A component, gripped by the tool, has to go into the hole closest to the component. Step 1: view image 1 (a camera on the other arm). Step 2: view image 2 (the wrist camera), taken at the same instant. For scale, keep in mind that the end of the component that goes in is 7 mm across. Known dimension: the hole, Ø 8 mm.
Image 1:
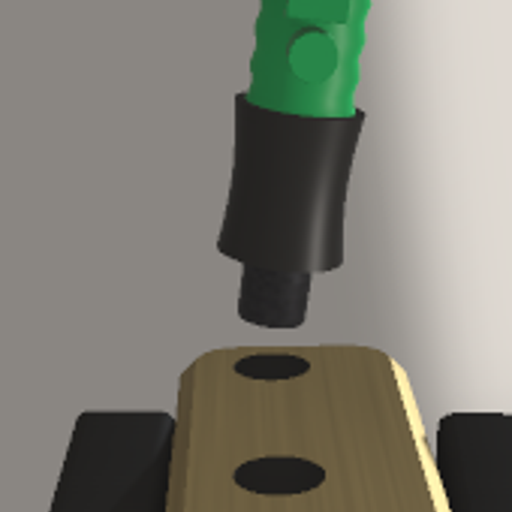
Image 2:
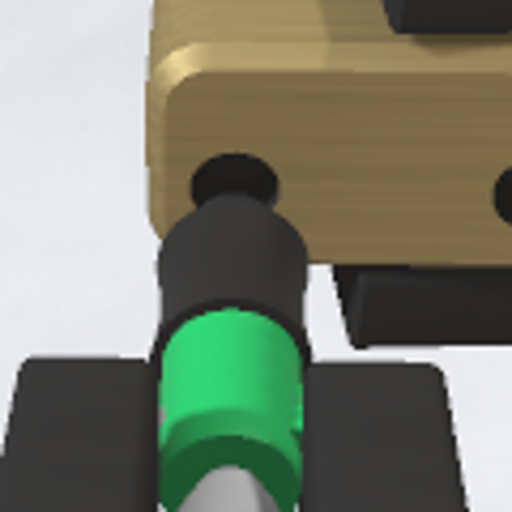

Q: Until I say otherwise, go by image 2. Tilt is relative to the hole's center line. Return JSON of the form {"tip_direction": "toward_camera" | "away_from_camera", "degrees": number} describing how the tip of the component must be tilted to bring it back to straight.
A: {"tip_direction": "toward_camera", "degrees": 8}

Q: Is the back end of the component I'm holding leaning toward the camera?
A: Yes.

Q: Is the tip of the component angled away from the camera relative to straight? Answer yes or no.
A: yes
